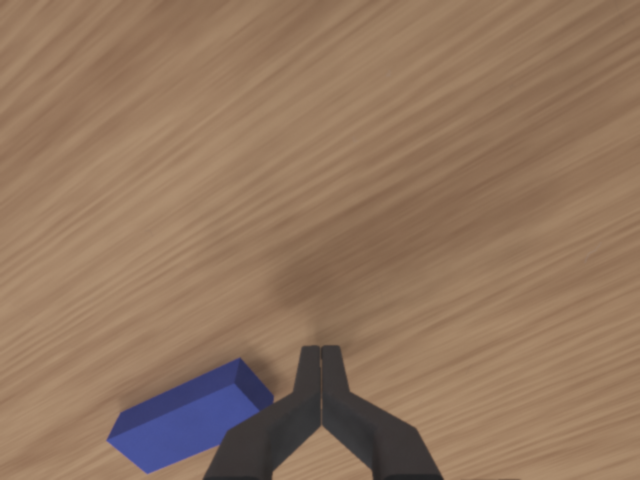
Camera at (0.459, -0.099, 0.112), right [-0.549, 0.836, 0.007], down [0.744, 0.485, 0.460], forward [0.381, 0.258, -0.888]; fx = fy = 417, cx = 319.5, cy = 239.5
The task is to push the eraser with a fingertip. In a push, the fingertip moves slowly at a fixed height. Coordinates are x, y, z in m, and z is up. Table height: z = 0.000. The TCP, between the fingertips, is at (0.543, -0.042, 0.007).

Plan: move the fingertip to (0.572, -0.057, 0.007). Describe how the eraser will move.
It slides along with almost no turn.
